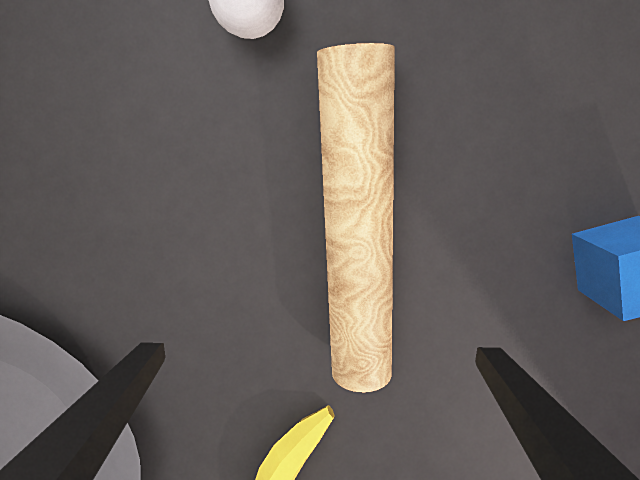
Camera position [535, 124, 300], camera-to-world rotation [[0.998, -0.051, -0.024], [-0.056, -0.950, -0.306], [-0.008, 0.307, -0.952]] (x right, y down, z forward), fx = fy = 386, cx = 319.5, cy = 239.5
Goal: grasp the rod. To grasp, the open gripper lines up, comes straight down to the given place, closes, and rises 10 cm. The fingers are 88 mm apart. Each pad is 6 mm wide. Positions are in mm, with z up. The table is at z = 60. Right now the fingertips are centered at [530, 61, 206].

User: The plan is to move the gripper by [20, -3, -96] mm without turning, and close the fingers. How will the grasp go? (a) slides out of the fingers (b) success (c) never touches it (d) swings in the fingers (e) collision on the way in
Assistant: c

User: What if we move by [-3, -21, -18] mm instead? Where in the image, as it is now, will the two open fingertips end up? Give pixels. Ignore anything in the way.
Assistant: [188, 371] and [444, 374]

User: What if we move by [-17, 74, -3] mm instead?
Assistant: [40, 72] and [418, 76]

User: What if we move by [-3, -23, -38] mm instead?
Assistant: [206, 344] and [429, 347]

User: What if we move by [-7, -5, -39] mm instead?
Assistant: [189, 303] and [419, 306]

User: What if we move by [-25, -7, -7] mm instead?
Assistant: [96, 358] and [383, 362]

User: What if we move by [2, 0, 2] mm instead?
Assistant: [168, 353] and [485, 358]
